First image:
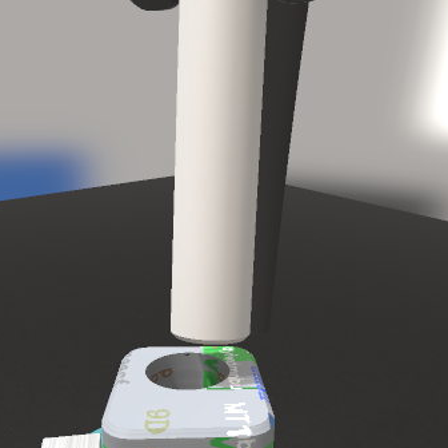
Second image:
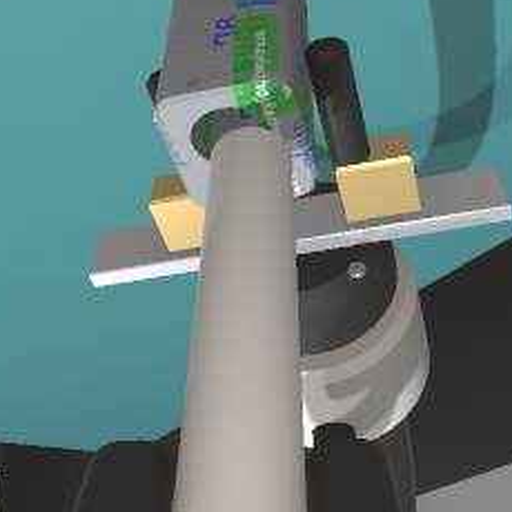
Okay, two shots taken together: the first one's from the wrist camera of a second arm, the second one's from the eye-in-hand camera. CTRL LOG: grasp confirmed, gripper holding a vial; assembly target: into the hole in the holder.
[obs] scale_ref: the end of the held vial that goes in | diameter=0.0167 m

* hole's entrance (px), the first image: (187, 369)
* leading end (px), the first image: (210, 335)
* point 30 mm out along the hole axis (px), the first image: (187, 228)
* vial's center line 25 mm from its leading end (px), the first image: (214, 215)
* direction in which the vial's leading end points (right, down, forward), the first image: [-0.04, 0.99, 0.14]
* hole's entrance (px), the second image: (232, 138)
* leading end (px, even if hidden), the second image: (251, 156)
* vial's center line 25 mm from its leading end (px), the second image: (249, 241)
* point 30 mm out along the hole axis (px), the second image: (226, 250)
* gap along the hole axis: 7.5 mm
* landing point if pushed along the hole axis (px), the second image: (252, 132)
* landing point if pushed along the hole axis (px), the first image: (209, 367)
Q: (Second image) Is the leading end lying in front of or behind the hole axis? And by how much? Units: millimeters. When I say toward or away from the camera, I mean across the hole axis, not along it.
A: 2.0 mm in front
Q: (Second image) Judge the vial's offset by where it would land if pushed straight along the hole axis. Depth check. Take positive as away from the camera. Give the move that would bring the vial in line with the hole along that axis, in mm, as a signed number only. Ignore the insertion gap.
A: +2.0
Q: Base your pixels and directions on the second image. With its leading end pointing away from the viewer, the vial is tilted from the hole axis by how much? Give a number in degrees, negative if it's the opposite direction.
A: 9
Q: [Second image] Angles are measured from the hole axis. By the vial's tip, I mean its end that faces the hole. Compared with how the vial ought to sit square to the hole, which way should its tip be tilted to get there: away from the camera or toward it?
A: Toward it
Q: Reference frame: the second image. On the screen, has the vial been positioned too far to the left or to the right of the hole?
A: It has been positioned too far to the right.
